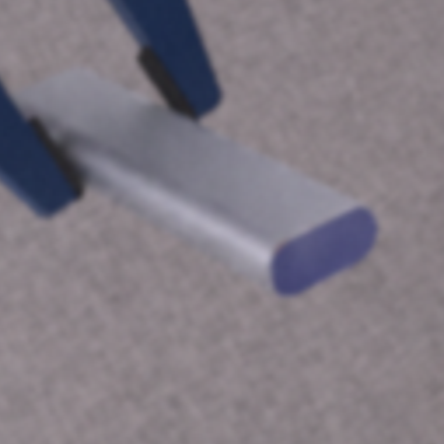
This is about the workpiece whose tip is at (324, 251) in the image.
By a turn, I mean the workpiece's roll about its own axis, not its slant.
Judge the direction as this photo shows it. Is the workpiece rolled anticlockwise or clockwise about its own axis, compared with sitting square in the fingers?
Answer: Clockwise
